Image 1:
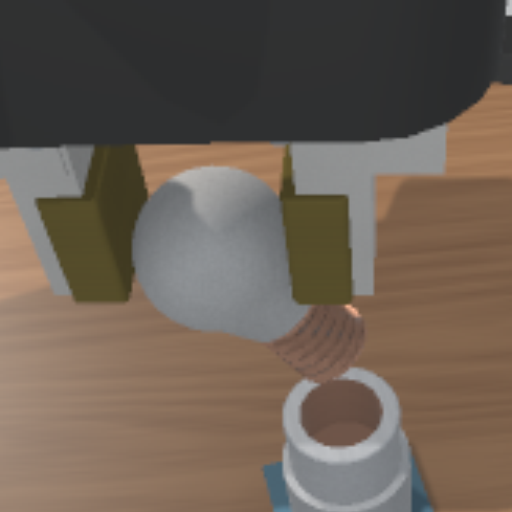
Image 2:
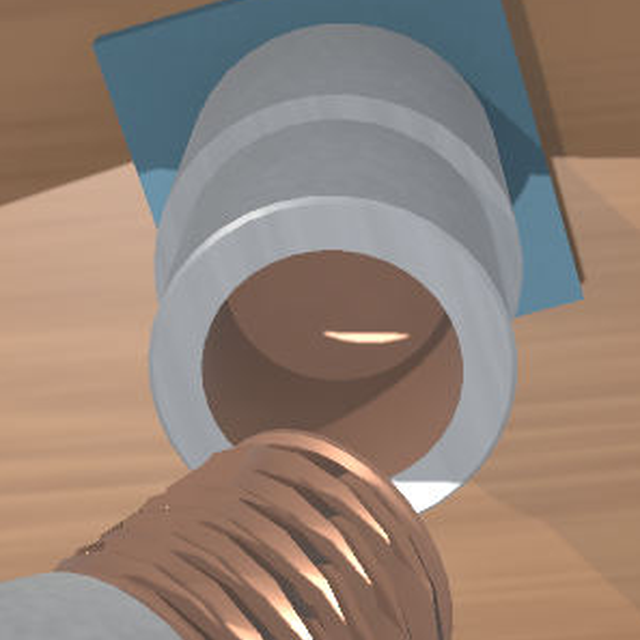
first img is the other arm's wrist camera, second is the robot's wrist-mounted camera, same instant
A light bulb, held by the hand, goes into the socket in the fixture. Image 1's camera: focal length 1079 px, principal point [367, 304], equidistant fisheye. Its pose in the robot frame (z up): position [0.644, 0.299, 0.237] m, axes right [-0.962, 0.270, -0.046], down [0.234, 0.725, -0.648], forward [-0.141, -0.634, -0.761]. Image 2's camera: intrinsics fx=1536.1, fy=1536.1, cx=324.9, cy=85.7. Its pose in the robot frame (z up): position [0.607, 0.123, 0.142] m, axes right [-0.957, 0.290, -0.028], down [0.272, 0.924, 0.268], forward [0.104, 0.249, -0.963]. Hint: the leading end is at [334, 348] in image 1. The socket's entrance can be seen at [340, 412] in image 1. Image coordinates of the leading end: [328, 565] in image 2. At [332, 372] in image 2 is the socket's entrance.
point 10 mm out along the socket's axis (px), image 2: [328, 444]
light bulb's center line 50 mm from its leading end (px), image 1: [160, 203]
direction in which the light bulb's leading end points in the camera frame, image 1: [0.59, 0.52, 0.62]
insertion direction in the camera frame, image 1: [0.05, 0.65, 0.76]

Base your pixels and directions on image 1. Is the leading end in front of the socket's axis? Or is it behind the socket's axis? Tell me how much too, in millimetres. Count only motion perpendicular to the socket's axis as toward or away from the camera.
in front, 0.4 mm

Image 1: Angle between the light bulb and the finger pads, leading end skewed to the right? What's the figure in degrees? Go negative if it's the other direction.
+35
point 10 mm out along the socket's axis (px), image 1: [337, 385]
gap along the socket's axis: 22.9 mm

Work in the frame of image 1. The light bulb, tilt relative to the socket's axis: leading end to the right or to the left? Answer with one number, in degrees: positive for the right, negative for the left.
+33

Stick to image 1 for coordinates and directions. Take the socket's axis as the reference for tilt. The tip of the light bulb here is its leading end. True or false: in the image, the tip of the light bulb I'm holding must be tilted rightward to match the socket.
False
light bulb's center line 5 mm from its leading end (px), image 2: [273, 612]
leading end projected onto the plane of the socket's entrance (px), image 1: [342, 413]
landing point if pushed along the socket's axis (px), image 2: [336, 376]

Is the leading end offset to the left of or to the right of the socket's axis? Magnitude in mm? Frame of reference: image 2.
right, 0.3 mm

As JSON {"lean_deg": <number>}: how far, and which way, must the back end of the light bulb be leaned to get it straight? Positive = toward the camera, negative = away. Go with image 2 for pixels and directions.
{"lean_deg": 3}

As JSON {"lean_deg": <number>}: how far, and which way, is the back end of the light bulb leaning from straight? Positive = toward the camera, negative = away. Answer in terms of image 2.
{"lean_deg": -3}
